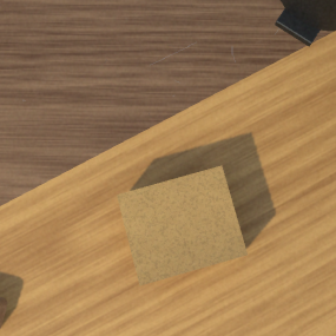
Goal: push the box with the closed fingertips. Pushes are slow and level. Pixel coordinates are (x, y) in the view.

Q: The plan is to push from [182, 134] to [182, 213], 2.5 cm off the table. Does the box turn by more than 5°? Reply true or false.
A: false

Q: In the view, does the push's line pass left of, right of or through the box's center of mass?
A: Through it

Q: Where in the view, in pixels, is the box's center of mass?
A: [182, 225]

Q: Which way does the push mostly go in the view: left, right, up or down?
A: down
